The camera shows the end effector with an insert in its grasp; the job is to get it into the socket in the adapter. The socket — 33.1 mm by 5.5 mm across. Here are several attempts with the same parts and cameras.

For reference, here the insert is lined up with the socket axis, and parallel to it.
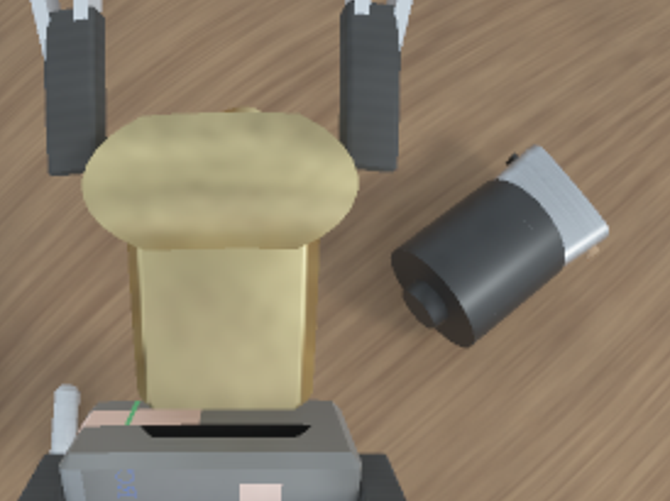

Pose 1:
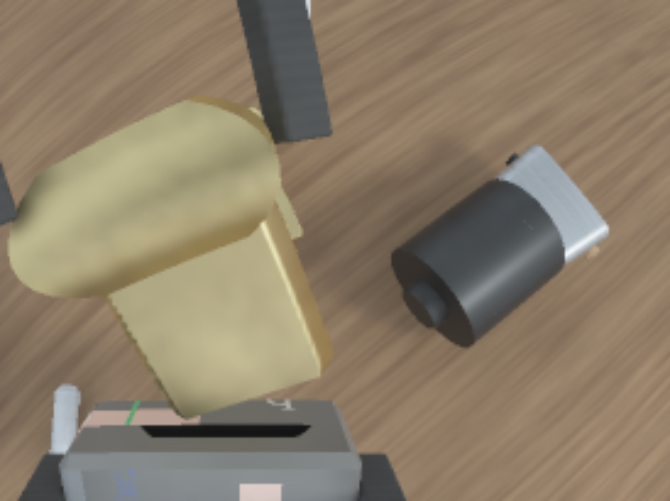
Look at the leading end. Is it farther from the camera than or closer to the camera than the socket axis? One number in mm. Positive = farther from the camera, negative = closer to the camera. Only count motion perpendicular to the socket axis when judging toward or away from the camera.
-0.4
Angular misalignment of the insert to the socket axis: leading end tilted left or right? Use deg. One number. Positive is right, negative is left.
22
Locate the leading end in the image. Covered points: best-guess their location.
(251, 391)

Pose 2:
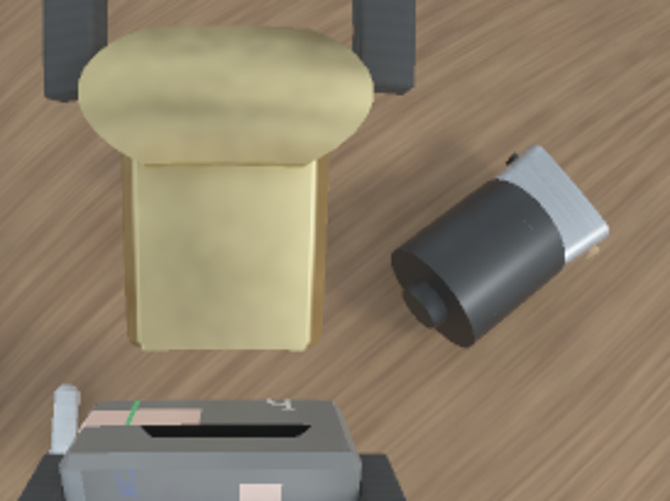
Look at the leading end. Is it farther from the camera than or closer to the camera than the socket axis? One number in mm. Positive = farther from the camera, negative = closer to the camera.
-5.9
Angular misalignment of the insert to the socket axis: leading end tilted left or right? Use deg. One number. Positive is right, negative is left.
-1
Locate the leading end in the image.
(224, 345)

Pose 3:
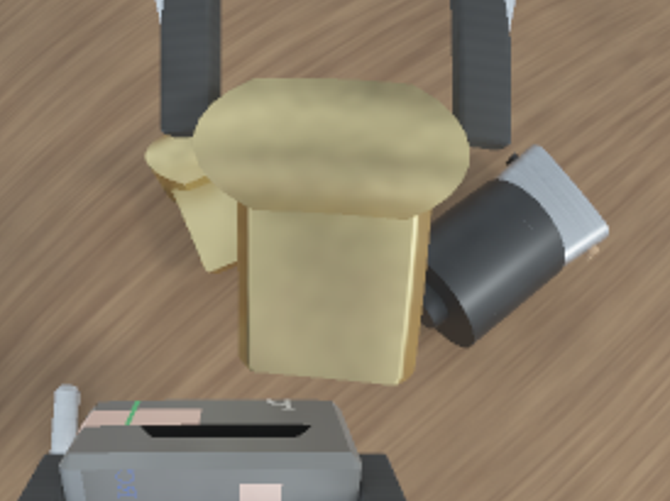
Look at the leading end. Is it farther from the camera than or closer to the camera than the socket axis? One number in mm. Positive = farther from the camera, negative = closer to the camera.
1.4
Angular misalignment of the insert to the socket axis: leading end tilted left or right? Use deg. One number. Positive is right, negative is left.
0
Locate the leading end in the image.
(324, 373)

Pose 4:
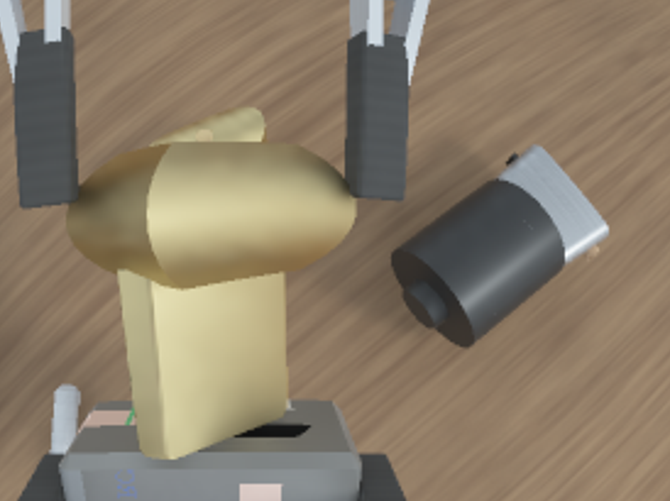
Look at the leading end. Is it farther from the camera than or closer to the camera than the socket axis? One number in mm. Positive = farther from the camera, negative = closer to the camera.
-2.2
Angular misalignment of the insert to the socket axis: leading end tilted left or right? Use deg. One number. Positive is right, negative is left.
2
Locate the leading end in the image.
(223, 432)

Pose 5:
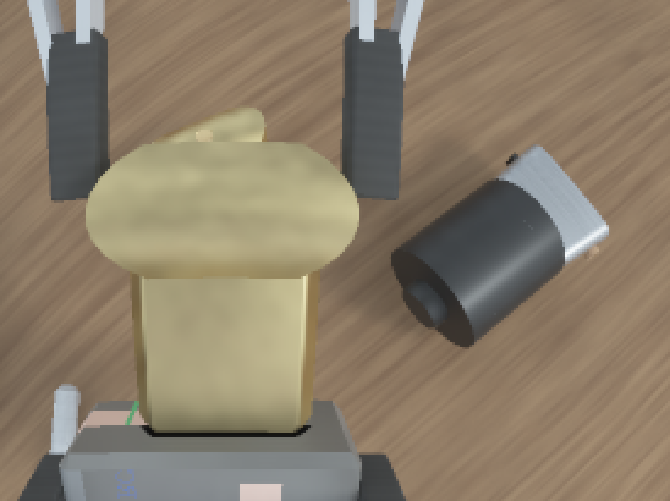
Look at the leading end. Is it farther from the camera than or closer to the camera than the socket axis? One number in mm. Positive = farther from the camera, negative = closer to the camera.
0.0
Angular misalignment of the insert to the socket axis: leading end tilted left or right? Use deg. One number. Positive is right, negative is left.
0
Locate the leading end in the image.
(224, 425)

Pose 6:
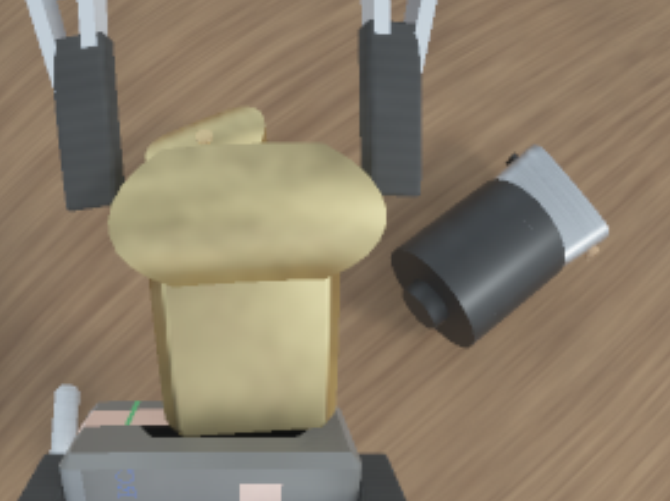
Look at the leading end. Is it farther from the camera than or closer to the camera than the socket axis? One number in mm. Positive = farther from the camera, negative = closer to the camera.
0.3
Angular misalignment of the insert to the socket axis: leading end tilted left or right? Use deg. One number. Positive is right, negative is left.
3
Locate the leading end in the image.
(252, 425)

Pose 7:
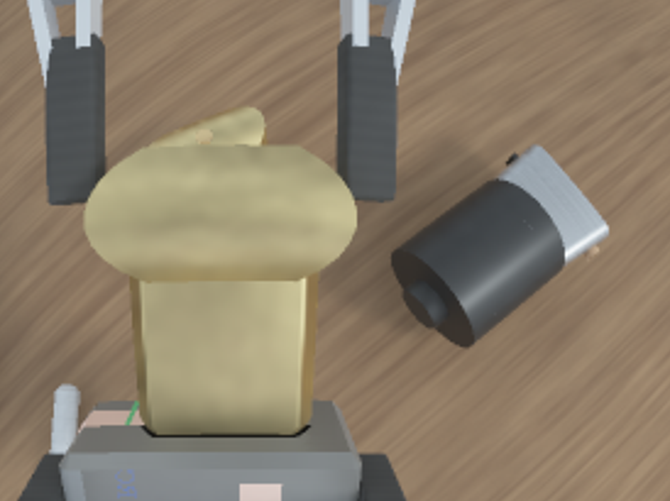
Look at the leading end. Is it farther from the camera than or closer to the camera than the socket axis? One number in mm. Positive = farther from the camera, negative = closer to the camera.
0.0
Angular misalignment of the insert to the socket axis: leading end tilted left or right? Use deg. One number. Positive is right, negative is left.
0
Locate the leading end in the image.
(225, 428)
